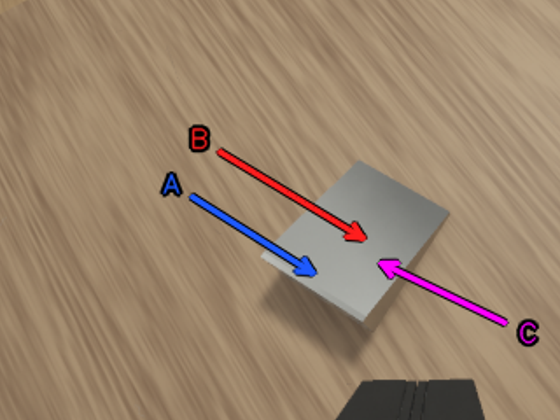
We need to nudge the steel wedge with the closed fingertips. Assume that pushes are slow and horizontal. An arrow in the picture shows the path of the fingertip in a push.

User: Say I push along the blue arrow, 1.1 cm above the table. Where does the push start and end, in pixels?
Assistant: From (192, 197) to (312, 272)

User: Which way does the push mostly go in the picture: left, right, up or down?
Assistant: right

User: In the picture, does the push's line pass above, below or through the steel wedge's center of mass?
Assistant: Below it

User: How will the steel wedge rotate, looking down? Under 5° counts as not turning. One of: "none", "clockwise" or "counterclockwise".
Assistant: counterclockwise
